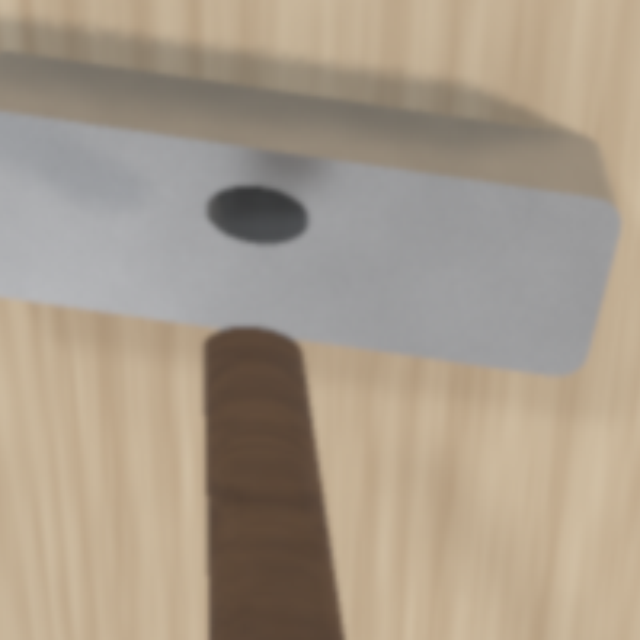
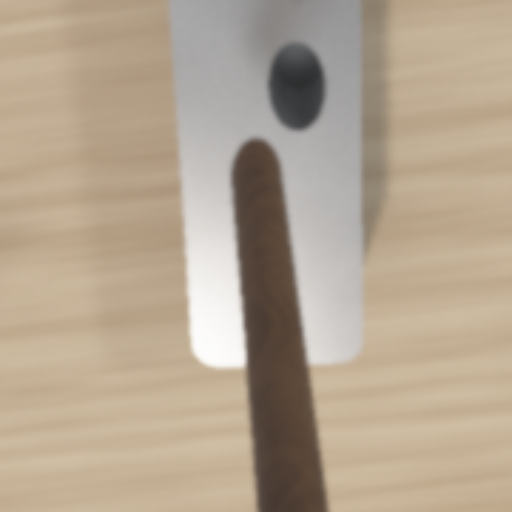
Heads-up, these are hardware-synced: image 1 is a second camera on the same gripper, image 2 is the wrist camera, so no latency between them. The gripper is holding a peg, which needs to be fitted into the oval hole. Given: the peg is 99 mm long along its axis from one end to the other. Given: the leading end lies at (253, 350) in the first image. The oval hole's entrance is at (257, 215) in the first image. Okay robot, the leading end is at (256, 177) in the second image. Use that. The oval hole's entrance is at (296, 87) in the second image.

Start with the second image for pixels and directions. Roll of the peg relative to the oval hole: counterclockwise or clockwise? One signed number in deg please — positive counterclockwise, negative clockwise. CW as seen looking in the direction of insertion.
-2

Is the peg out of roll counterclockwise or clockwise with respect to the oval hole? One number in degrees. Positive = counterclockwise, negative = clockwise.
-2

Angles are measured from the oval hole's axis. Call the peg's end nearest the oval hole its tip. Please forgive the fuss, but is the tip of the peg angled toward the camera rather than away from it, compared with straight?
Yes

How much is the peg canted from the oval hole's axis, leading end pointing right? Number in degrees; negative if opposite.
-5

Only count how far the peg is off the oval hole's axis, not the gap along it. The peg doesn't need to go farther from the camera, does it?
No, it doesn't.

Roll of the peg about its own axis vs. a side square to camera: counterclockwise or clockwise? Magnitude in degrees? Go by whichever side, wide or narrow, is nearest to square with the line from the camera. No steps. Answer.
clockwise, 5°
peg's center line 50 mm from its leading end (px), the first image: (268, 536)
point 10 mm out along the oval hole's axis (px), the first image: (252, 242)
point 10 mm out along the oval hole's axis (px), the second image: (296, 108)
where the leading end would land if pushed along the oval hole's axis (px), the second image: (262, 101)
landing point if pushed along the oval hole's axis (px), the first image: (268, 251)
